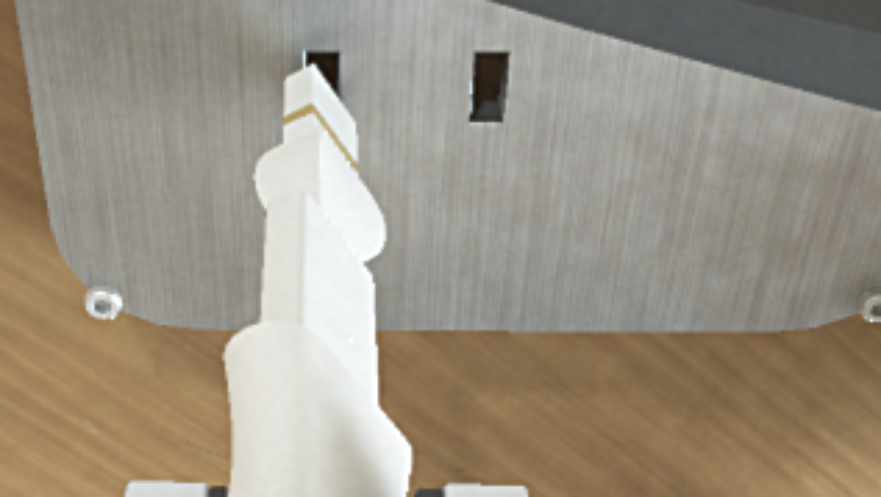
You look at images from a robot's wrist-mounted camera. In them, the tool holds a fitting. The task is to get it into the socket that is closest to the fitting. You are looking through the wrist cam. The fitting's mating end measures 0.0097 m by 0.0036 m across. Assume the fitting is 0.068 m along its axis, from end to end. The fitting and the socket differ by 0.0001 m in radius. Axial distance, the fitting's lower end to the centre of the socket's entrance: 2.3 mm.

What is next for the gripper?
Turn the fitting 31° clockwise, as seen from its tail end. Then guide it straight in.
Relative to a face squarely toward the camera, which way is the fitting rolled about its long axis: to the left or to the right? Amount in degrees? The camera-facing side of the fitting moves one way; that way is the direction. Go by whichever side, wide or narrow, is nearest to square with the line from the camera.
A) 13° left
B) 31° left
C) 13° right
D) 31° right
B
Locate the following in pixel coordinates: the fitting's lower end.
[321, 99]
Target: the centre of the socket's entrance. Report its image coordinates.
[321, 88]
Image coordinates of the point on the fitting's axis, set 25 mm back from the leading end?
[320, 242]
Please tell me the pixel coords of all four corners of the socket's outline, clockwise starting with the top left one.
[304, 52], [338, 52], [338, 123], [305, 123]
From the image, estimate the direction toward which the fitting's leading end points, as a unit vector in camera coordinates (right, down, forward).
[0.03, -0.57, 0.82]
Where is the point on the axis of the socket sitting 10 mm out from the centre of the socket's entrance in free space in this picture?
[321, 139]
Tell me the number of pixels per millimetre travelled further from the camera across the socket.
7.1
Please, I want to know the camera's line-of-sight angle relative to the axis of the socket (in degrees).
34
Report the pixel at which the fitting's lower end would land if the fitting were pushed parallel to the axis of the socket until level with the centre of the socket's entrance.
[321, 88]
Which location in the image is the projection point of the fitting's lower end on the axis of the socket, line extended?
[321, 99]
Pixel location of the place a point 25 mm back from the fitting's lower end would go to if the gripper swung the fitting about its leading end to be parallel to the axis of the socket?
[320, 242]
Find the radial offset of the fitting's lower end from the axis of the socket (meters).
0.0001
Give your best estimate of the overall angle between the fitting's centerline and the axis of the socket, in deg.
0
